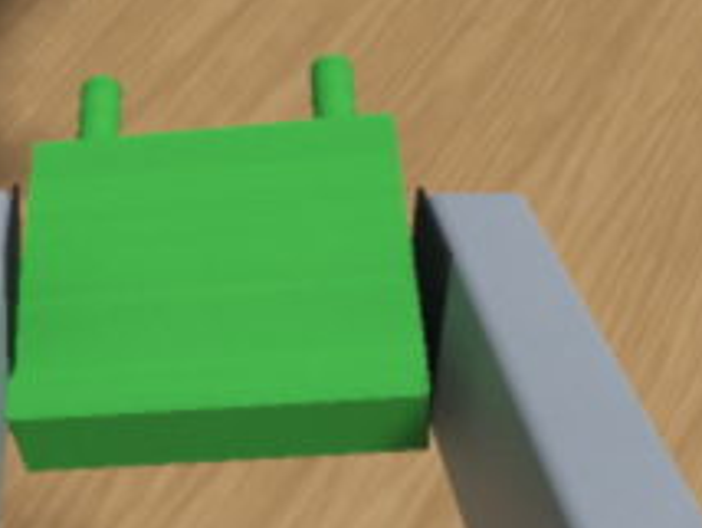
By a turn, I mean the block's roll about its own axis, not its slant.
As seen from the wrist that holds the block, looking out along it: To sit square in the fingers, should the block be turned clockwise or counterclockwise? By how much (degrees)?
clockwise, 9.9 degrees
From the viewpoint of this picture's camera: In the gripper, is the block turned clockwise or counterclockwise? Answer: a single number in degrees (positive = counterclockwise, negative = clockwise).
9.9
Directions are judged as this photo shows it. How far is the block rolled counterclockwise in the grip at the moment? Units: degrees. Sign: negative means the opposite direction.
9.9
